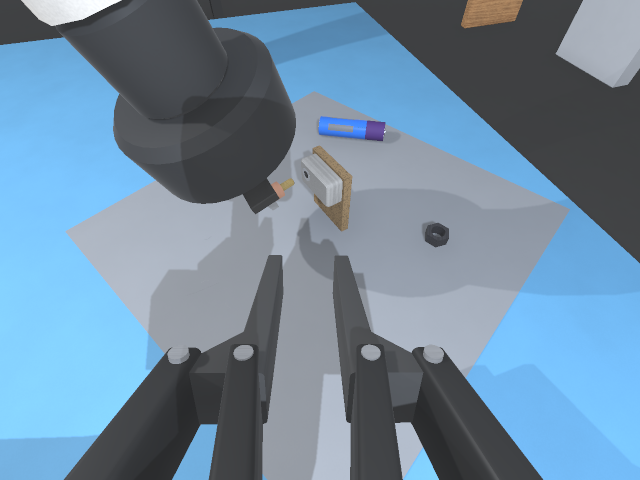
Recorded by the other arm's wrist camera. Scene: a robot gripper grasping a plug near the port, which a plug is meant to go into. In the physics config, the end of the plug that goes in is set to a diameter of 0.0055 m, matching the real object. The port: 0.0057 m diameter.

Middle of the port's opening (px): (306, 174)
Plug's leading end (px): (292, 180)
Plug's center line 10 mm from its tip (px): (281, 187)
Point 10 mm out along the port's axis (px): (294, 179)
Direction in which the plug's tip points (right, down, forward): [0.80, -0.55, 0.24]
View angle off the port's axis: 68°
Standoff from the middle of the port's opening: 11.2 mm
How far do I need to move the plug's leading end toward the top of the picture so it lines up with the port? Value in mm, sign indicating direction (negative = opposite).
0.5
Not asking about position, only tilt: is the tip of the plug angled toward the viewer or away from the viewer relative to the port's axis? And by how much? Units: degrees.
Hard to tell from this view: probably between 11° toward and 21° away. I'd look again from closer, or from another side.
